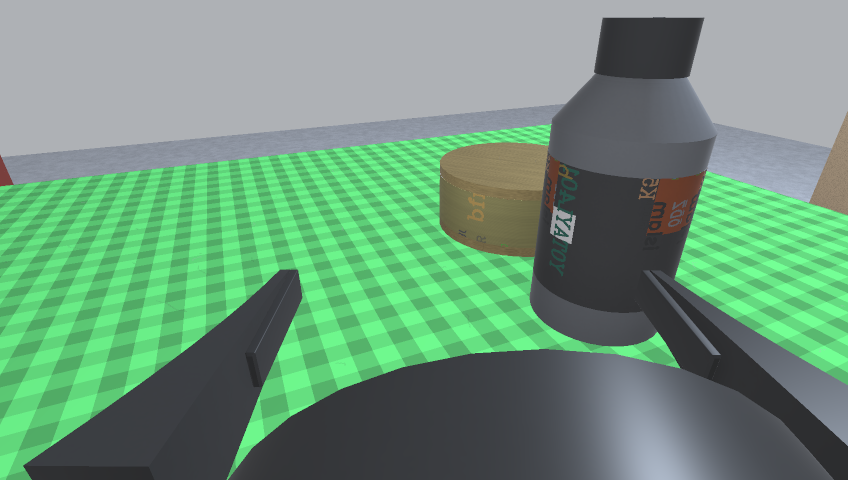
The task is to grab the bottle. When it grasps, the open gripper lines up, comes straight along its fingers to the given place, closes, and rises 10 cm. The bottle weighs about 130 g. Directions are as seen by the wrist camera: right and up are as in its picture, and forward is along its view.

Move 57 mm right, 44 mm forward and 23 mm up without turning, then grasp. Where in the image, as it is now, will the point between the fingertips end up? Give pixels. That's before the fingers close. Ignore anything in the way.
(613, 208)

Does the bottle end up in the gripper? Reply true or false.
true

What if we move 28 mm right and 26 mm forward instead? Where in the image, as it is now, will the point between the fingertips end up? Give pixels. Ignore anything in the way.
(547, 275)

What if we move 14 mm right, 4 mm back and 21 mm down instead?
(524, 369)
